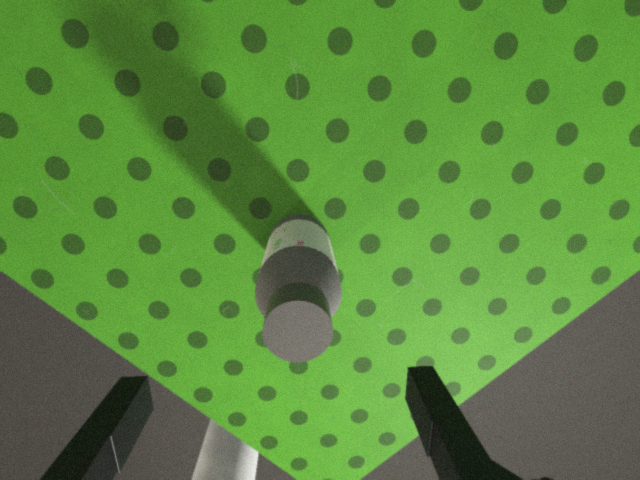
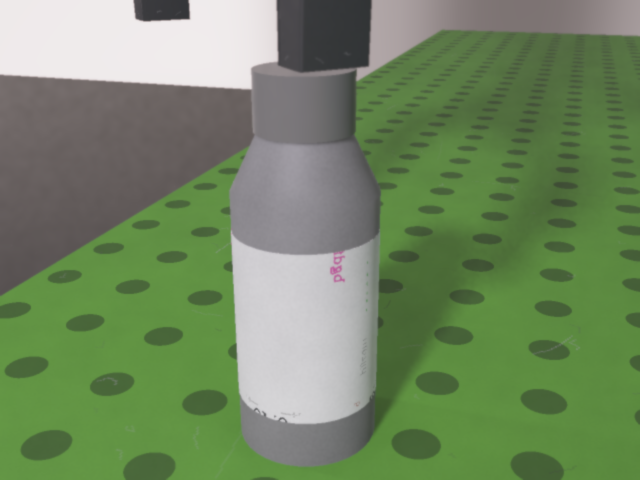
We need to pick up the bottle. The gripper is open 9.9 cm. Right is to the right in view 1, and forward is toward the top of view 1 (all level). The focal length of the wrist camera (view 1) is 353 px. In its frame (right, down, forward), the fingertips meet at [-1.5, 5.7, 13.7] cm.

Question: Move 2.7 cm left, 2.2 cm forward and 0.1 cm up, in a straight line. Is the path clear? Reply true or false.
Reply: true
